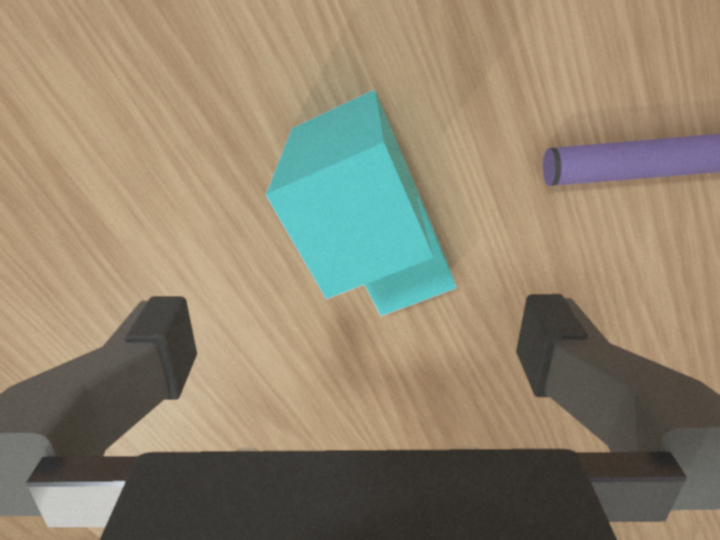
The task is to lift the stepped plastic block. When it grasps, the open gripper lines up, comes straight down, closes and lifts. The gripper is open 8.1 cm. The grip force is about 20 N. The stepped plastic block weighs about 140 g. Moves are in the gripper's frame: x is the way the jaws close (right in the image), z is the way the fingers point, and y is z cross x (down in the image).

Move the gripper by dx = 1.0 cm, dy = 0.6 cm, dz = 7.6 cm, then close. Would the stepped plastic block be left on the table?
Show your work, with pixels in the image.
Open fingertips: (277, 219) and (489, 218)
Their height above the table: 4.1 cm
Way in: clear.
The fingers overlap it by 3.4 cm from their tips.
Width at the pads: 4.3 cm
Once gripped, the pads press on it about 10° from head-on.
Weight: about 140 g
Center of mass: (364, 200), 0.4 cm horizontally from the middle of where it's gripped
The pads can hold that.
Answer: No

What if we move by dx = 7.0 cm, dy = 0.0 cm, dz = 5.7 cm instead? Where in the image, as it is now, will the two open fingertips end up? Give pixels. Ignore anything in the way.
(442, 225) and (677, 224)

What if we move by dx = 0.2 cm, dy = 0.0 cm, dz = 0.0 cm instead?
(200, 326) and (528, 324)

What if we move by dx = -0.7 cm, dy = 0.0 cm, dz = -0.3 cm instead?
(157, 335) and (493, 333)

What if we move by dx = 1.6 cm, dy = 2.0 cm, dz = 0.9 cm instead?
(270, 364) and (556, 362)

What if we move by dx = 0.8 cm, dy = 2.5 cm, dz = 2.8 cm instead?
(254, 337) and (508, 336)

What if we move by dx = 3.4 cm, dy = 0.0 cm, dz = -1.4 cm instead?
(328, 362) and (688, 359)

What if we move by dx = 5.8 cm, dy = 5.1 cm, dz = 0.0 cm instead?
(415, 464) and (686, 462)
